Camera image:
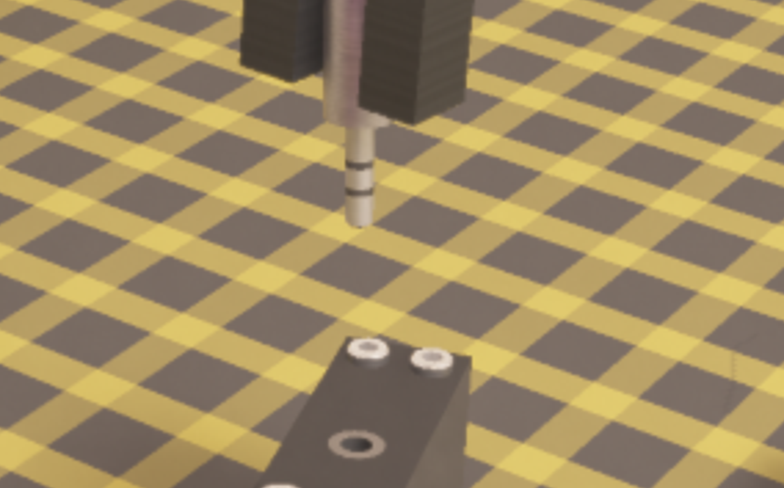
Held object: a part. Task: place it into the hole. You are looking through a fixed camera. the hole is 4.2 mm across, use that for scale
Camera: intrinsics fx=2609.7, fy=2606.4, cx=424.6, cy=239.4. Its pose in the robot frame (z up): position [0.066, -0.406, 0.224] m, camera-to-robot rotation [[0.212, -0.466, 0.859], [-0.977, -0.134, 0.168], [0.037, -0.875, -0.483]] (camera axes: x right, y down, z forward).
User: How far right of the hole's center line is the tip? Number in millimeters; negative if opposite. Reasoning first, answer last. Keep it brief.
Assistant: Tip at (358, 224), hole at (356, 444)
Gap along the axis ≈ 30.0 mm
Pushed straight in, it lands at (347, 441)
Its miss has a component of 9.2 px left
Scale that way ≈ 7.92 px/mm
Offset = 9.2 / 7.92 = 1.2 mm
So: -1.2
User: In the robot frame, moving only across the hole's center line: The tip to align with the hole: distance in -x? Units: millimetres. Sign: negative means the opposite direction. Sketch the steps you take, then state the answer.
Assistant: Move right ≈ 1.2 mm, along [0.21, -0.98, -0.02]
Move away from the camera ≈ -0.8 mm, along [0.97, 0.21, -0.08]
x: 1.2 × 0.21 + -0.8 × 0.97 = -0.5 mm
So: 0.5
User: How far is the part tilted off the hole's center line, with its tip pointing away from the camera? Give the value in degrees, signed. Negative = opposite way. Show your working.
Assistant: If it were straight, the part would be seen about 66° from end-on
It's seen about 68° from end-on
Its tail end leans 68 - 66 = 2° away from the camera, so its tip points towards the camera
So: -2
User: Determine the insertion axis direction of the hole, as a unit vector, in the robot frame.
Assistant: [-0.08, 0.00, -1.00]
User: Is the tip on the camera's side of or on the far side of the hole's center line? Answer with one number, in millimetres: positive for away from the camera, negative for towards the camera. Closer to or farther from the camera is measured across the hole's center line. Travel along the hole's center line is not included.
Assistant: 0.8
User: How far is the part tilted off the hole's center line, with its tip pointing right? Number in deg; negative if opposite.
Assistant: 2
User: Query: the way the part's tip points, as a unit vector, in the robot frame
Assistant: [-0.11, -0.04, -0.99]
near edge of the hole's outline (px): (356, 452)
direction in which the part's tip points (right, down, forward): [-0.02, 0.93, 0.38]
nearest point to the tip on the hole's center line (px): (368, 227)
